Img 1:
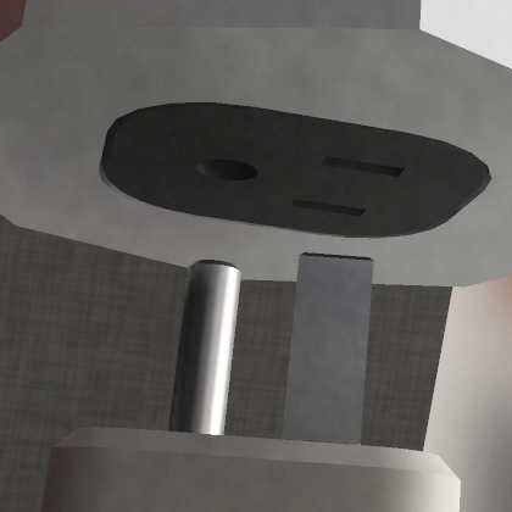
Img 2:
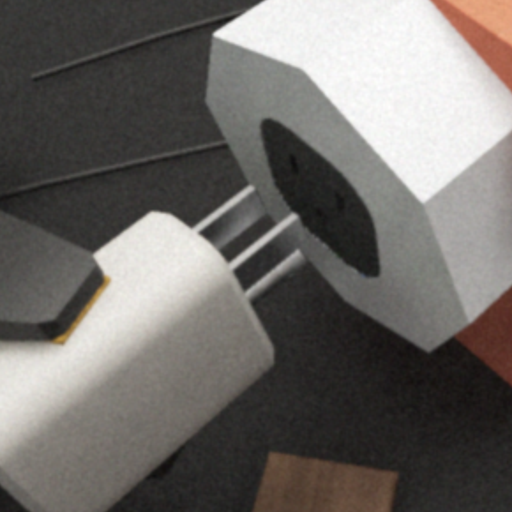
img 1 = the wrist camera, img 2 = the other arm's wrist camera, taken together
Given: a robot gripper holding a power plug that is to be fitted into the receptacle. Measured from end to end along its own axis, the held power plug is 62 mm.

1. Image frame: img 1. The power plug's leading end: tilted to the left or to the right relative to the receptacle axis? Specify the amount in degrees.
0 deg

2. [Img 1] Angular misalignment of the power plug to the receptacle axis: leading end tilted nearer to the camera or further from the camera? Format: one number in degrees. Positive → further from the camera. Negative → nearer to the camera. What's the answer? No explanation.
-1

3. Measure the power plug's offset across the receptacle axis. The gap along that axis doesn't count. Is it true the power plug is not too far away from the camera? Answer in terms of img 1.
No

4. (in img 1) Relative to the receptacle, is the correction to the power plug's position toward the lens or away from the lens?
Toward the lens

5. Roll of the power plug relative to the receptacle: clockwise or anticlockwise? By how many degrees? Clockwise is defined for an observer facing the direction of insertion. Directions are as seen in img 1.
15 deg anticlockwise

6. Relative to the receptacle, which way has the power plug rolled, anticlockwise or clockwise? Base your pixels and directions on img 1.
anticlockwise

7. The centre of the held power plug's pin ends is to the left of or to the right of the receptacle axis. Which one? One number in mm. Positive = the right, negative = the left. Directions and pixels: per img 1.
0
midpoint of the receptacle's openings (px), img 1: (290, 179)
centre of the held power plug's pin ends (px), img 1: (280, 270)
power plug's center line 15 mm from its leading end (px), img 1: (263, 439)
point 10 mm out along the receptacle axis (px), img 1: (280, 285)
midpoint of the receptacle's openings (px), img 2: (320, 202)
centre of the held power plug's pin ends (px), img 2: (289, 231)
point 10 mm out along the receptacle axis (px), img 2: (279, 233)
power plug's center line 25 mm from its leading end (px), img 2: (180, 318)
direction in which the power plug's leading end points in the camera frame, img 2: [0.66, -0.61, 0.43]
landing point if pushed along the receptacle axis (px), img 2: (323, 204)
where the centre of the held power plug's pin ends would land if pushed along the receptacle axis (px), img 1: (288, 182)
